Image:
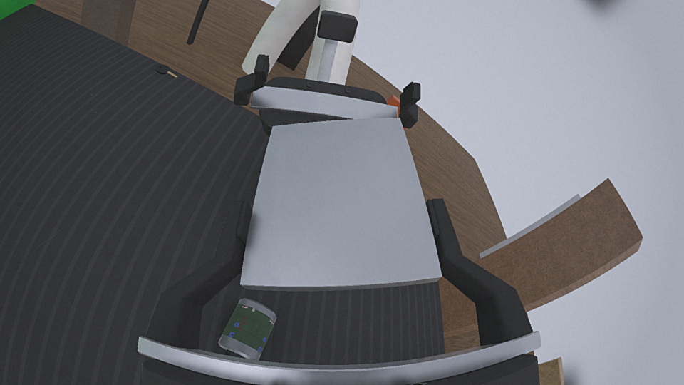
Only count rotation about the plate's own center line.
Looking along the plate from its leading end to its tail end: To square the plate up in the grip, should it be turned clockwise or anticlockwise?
Anticlockwise
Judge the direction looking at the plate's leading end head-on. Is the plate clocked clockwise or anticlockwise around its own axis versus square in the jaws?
Clockwise
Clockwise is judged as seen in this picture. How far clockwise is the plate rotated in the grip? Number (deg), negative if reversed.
-4.1
